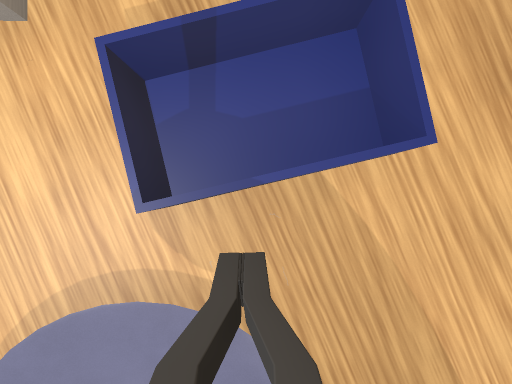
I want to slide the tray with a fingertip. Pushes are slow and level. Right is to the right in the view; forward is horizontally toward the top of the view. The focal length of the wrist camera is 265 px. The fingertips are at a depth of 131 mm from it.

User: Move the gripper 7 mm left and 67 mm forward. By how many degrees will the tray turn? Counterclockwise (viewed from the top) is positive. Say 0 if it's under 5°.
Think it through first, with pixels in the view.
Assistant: The push goes from (243, 267) to (229, 130).
In the view, it goes mostly up.
The center of mass is at (263, 108). Projected to the push's height, it's at (263, 97).
The push's line passes left of the center of mass.
Pushing up, left of the center of mass, turns it clockwise.
Answer: -18

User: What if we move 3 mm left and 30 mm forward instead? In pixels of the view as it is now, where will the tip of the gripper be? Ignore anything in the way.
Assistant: (238, 207)

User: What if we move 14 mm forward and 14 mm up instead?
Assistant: (241, 244)

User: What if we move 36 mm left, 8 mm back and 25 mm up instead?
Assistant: (150, 305)
